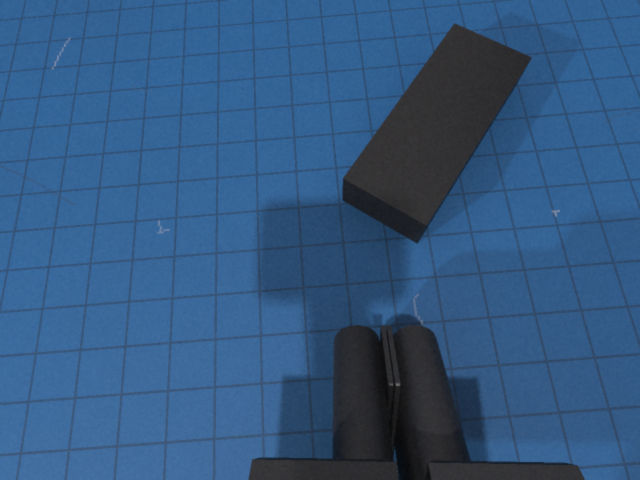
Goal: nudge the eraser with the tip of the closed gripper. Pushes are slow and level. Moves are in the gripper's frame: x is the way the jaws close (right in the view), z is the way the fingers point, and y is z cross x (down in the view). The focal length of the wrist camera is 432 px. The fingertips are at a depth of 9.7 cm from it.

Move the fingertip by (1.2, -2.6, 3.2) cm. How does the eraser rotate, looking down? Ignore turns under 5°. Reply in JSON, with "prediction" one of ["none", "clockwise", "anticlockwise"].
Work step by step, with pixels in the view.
The push goes from (383, 363) to (422, 196).
In the view, it goes mostly up.
The center of mass is at (436, 129). Projected to the push's height, it's at (438, 124).
The push's line passes through the center of mass.
Pushing up, through the center of mass, slides it with almost no turn.
Answer: {"prediction": "none"}
